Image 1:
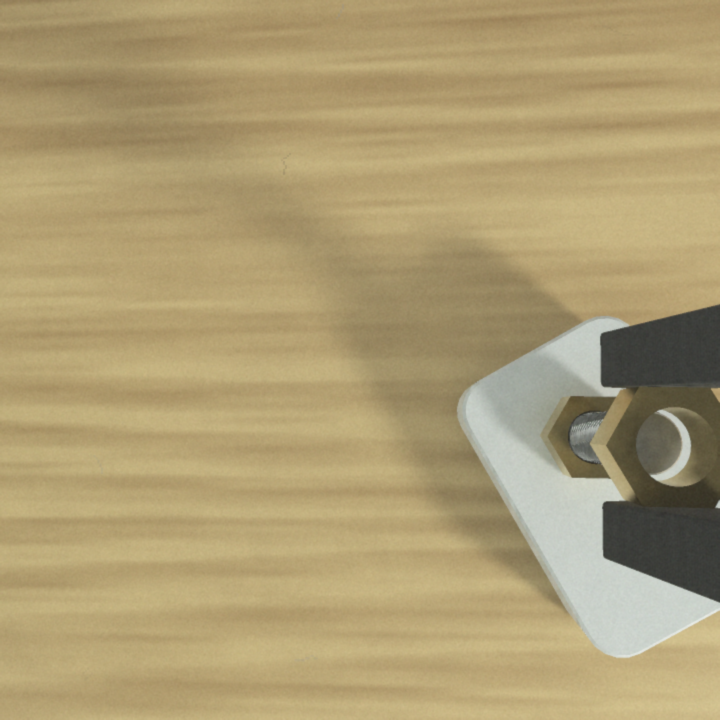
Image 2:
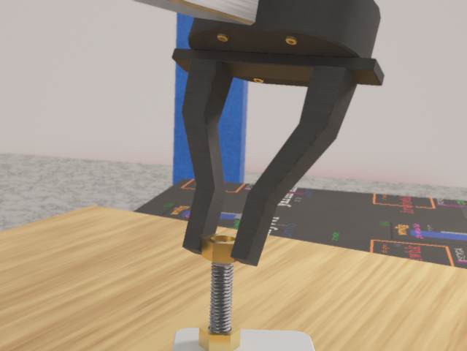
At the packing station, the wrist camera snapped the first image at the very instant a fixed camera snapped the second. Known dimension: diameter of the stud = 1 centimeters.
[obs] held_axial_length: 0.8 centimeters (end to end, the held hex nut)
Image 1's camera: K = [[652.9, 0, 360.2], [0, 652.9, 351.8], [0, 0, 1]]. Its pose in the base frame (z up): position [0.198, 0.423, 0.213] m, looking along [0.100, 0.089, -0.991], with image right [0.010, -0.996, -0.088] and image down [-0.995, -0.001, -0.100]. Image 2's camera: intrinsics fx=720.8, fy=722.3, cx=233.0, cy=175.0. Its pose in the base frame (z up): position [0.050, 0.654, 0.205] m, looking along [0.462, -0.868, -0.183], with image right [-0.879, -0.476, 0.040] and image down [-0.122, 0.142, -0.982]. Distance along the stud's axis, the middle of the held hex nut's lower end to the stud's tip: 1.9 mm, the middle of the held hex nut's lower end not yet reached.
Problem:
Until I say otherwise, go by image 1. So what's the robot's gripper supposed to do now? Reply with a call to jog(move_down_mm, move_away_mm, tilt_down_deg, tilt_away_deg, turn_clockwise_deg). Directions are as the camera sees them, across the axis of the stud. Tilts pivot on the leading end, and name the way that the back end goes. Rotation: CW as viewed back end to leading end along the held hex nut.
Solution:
jog(-0.2, 0.1, 0, 0, 0)
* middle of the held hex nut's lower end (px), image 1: (653, 444)
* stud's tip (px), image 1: (650, 443)
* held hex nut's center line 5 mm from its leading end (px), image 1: (666, 445)
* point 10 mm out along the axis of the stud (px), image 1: (676, 445)
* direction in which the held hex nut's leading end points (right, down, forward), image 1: [0.08, 0.11, 0.99]
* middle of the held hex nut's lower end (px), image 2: (222, 257)
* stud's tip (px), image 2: (222, 261)
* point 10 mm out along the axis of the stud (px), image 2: (223, 239)
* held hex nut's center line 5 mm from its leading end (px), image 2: (223, 246)
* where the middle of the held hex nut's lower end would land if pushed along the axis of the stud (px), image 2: (222, 261)
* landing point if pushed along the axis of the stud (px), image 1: (649, 444)

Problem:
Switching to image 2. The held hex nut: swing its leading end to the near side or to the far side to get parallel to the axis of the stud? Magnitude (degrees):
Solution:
1° to the far side
